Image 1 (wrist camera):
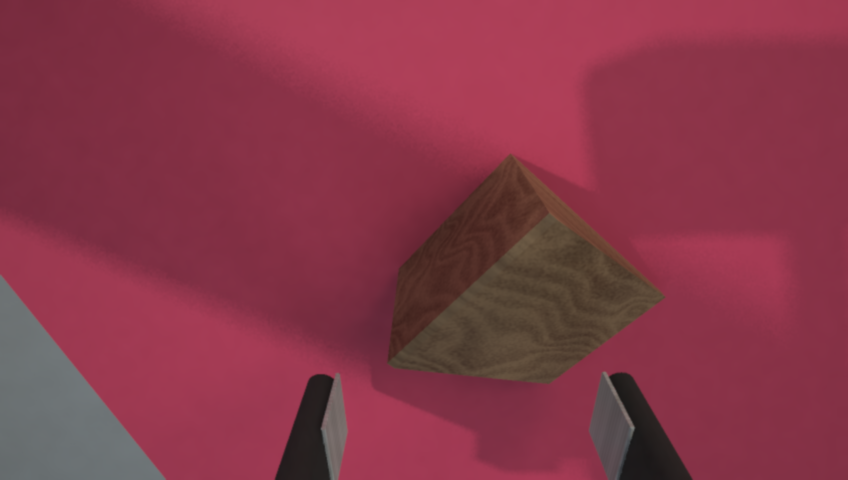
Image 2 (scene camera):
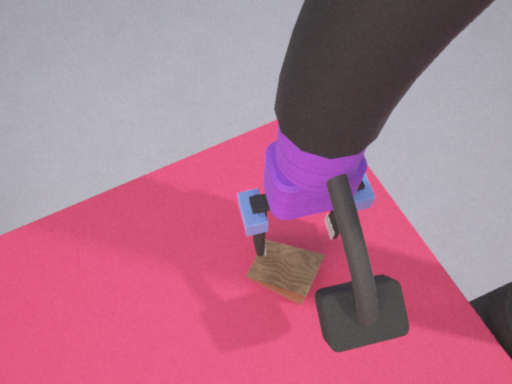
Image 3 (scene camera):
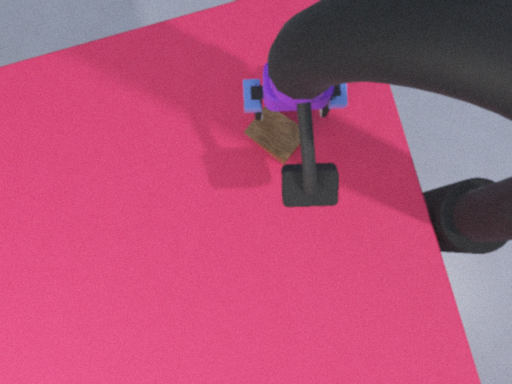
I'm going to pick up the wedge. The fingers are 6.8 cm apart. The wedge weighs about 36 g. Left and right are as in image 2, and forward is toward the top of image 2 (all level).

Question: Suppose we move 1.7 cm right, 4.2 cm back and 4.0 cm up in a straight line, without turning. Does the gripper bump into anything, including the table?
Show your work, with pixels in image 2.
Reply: Path of the gripper's tip: [295, 237] to [321, 266]
Height above the table: 2.2 cm to 6.2 cm
Nothing is in the way.
Answer: No
